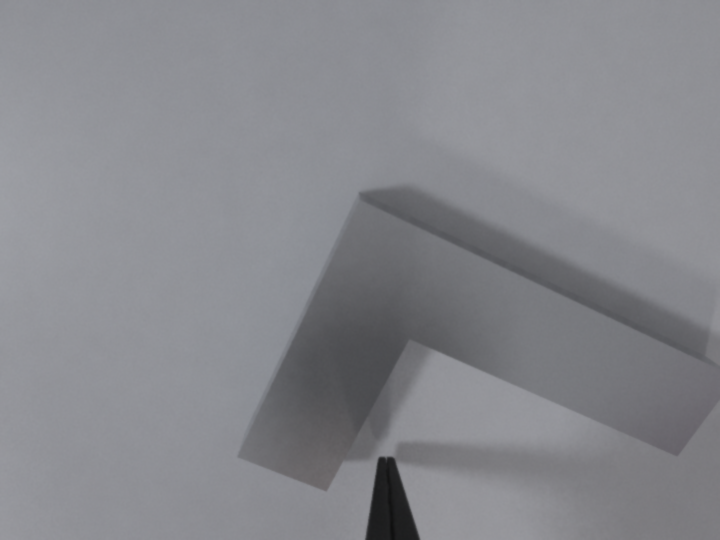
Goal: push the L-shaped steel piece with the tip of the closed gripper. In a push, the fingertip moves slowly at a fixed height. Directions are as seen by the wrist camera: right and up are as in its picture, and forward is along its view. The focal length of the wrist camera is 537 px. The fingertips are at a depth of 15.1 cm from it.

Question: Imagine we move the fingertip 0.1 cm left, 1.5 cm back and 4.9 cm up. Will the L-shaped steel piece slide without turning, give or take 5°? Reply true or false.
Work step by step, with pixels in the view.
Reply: The push goes from (385, 463) to (385, 289).
In the view, it goes mostly up.
The center of mass is at (458, 347).
The push's line passes left of the center of mass.
Pushing up, left of the center of mass, turns it clockwise.
Answer: false
